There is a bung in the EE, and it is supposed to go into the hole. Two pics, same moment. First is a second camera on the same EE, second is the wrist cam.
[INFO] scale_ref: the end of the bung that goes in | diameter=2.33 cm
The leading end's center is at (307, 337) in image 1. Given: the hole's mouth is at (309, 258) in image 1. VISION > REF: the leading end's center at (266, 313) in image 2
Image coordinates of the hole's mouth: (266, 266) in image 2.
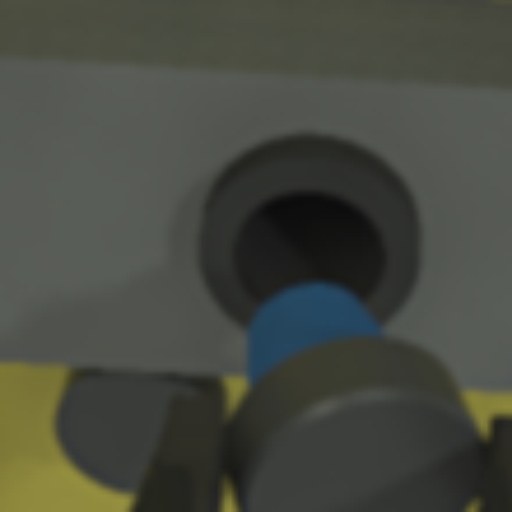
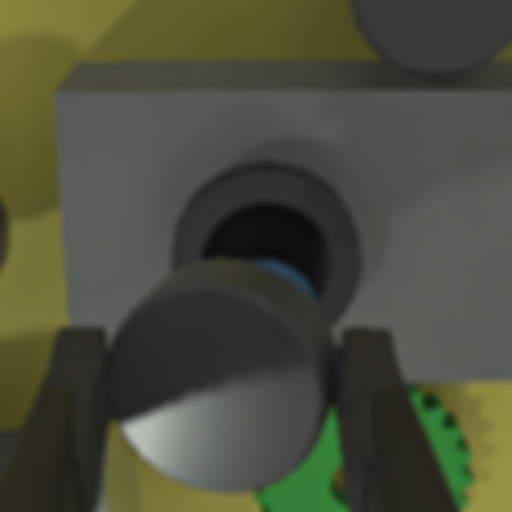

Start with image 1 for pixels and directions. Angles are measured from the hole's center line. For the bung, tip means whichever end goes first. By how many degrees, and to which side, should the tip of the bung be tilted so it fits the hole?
15° to the right
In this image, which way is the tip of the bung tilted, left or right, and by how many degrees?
Left, 15 degrees
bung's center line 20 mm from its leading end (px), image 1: (341, 426)
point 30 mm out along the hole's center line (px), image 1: (300, 376)
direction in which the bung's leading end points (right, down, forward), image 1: [-0.23, -0.67, 0.71]
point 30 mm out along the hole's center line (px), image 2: (272, 327)
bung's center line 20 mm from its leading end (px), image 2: (235, 359)
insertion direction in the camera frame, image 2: [0.02, -0.42, 0.91]
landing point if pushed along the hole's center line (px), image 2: (262, 270)
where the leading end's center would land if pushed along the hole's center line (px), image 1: (313, 254)
